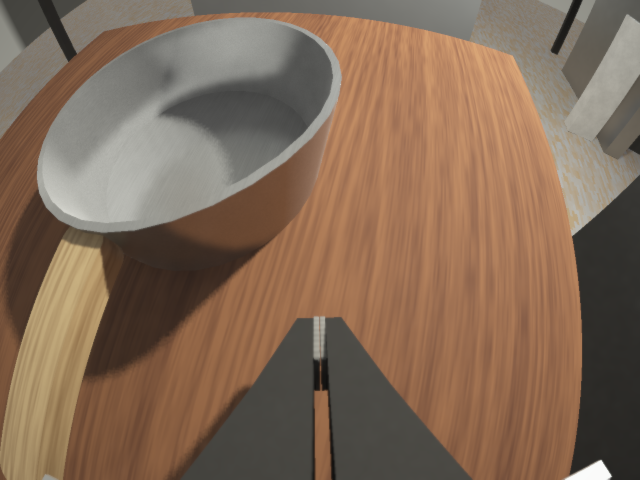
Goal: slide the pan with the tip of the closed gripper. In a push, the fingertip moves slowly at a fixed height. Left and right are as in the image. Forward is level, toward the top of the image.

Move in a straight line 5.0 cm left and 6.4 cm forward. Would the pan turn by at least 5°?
No.
